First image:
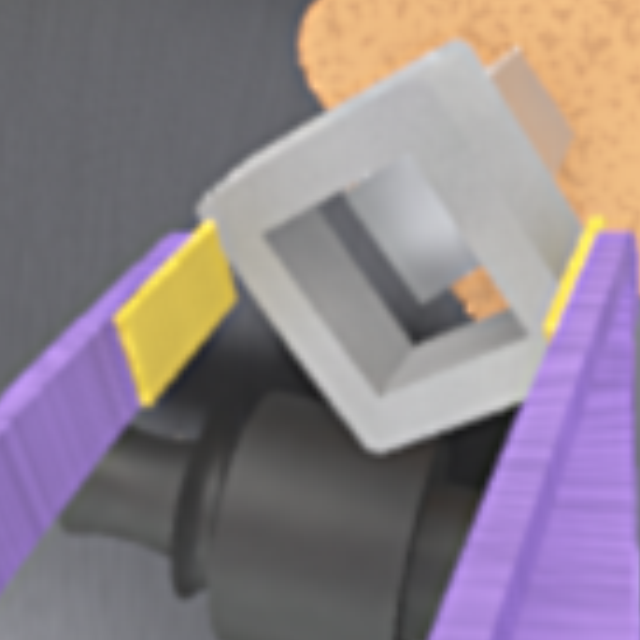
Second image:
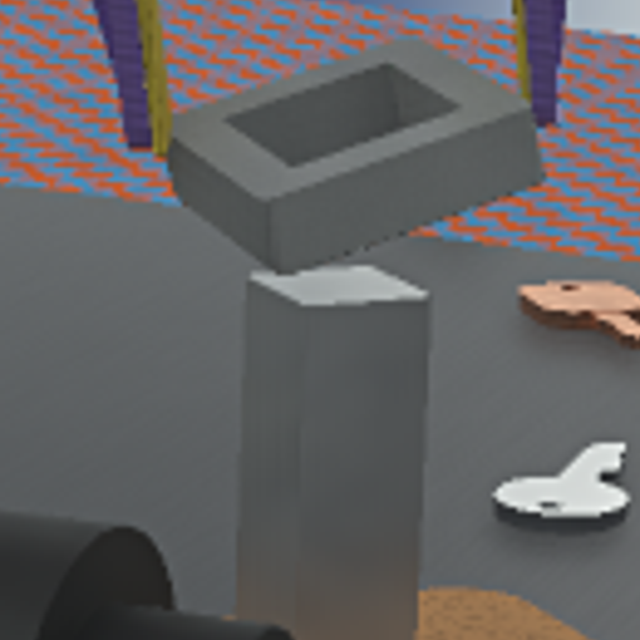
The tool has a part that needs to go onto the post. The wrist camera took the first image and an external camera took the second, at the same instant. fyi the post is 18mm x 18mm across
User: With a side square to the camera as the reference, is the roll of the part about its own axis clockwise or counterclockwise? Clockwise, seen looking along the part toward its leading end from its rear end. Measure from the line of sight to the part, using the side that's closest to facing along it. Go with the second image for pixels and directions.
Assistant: Counterclockwise
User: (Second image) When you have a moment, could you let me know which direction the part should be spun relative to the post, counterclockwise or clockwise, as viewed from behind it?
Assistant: Counterclockwise
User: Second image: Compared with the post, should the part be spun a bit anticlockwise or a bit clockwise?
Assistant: anticlockwise
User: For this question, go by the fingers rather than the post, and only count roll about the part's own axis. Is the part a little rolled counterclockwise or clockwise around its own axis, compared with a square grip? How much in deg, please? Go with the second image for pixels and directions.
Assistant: Counterclockwise, 26 degrees
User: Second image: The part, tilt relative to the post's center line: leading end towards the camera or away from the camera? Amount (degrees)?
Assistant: Away, 11 degrees
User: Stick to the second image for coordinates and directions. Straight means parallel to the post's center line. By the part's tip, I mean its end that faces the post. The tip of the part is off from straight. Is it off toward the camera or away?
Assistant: away
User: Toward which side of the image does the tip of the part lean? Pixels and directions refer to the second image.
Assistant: Right
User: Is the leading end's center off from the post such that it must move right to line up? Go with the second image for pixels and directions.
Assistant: No
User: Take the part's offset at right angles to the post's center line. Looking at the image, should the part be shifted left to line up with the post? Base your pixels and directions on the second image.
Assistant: Yes
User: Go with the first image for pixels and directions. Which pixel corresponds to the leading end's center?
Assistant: [429, 237]
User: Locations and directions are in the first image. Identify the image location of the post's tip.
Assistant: [435, 214]
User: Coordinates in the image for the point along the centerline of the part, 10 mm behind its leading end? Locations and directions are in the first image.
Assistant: [394, 280]
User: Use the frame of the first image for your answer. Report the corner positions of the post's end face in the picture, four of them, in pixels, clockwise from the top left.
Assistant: [342, 193], [451, 119], [530, 234], [421, 304]
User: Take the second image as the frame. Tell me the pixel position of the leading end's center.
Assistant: [359, 189]
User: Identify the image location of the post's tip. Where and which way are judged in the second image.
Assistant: [338, 285]
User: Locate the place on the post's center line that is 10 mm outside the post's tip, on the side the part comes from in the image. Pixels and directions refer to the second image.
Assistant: [341, 211]
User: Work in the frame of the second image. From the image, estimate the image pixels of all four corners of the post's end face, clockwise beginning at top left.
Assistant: [245, 274], [369, 265], [431, 296], [305, 306]
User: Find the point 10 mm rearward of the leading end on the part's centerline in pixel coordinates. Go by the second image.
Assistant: [342, 119]
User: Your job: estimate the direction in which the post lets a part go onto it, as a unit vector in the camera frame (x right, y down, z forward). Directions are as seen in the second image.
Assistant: [-0.08, 0.97, 0.23]
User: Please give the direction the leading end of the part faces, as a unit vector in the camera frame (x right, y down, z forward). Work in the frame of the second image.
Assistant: [0.13, 0.89, 0.43]
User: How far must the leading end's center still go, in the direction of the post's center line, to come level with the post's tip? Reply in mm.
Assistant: 12.9 mm
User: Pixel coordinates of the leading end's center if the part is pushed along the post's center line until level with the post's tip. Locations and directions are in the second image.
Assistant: [355, 284]
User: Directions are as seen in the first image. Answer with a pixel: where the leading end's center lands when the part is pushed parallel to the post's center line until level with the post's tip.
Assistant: [450, 206]
